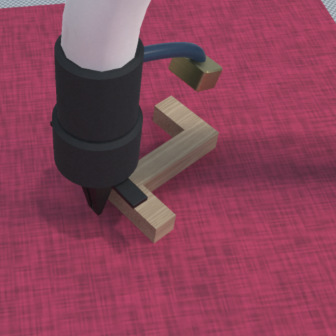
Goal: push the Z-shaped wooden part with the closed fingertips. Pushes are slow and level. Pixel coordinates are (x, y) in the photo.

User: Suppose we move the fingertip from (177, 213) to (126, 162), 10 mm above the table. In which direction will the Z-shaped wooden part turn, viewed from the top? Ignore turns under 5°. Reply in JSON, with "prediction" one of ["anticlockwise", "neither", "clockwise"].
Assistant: {"prediction": "clockwise"}
